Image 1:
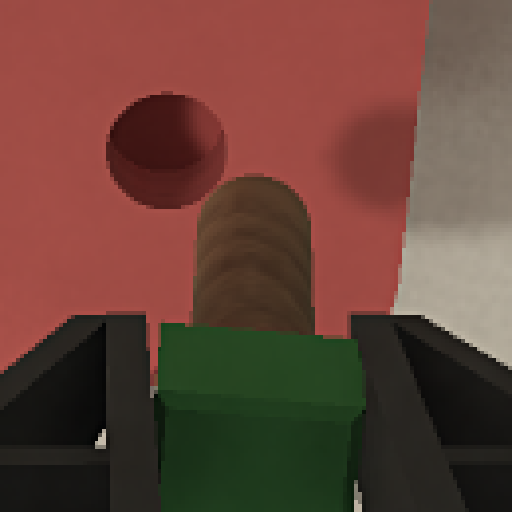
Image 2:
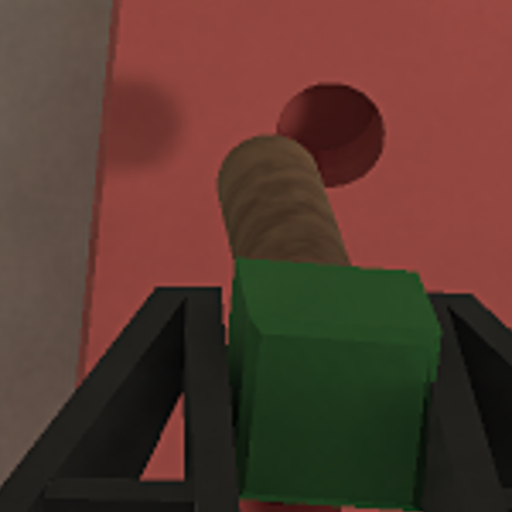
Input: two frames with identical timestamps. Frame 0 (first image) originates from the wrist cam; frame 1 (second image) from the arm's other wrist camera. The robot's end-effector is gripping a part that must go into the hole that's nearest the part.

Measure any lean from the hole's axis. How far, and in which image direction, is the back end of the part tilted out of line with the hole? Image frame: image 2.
3° to the right
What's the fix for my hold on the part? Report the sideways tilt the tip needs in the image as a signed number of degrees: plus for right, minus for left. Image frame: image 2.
3°
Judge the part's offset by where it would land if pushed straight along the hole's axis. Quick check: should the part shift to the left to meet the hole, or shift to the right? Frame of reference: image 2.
It should shift to the right.
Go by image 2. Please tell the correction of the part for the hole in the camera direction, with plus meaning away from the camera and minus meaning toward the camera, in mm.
+1.3 mm
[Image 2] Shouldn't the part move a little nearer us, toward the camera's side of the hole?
No
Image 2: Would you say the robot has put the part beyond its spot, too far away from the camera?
No
